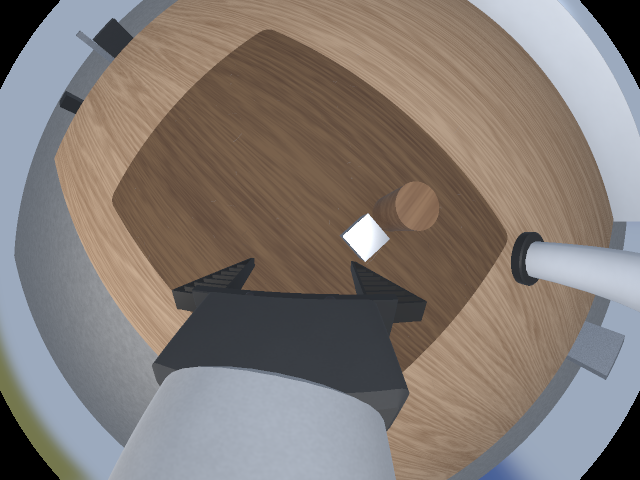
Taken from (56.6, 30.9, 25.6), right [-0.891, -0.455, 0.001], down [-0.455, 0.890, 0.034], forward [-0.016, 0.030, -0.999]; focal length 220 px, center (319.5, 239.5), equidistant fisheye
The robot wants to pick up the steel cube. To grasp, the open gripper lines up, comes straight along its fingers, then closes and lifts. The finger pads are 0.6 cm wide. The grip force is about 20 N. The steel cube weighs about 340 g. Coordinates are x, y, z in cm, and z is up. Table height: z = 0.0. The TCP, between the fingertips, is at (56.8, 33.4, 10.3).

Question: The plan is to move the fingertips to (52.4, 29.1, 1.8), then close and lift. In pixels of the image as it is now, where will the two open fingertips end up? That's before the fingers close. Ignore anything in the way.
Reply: (330, 234) and (392, 236)

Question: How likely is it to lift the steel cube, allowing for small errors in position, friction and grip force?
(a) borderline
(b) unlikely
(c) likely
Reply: c

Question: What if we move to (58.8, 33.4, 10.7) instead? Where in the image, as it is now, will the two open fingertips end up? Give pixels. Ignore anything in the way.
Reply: (229, 249) and (325, 253)

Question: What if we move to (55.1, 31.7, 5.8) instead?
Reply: (292, 246) and (368, 248)
